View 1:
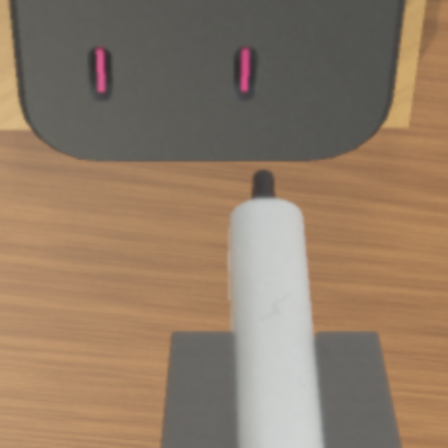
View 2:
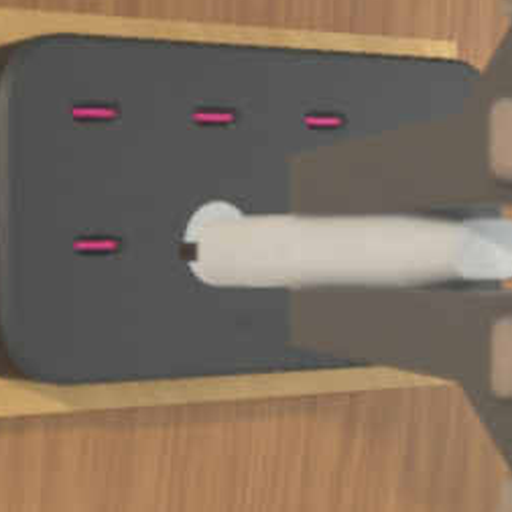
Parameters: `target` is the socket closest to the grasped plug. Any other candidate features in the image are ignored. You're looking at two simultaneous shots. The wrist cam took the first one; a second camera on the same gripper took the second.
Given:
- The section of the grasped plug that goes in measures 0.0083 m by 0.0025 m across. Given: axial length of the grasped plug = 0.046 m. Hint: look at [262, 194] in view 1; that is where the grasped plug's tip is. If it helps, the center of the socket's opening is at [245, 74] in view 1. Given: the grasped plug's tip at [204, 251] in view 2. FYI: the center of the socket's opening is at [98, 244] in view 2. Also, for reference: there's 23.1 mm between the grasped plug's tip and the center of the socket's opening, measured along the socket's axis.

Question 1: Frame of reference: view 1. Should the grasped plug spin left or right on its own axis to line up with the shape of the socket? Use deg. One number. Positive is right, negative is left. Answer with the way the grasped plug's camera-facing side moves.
0
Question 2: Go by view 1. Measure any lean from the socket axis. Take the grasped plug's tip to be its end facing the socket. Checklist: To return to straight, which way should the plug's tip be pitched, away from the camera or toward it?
The tip should be pitched 2° away from the camera.
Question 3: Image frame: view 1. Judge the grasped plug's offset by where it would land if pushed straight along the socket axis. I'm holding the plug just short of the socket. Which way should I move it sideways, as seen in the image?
Left.
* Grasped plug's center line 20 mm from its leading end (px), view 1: [270, 325]
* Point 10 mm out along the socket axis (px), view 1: [248, 123]
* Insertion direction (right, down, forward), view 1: [0.00, -0.67, 0.74]
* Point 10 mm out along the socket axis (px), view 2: [141, 244]
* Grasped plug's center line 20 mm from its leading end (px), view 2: [310, 250]
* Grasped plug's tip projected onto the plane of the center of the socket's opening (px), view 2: [99, 252]
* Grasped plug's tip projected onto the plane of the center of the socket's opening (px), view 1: [253, 73]
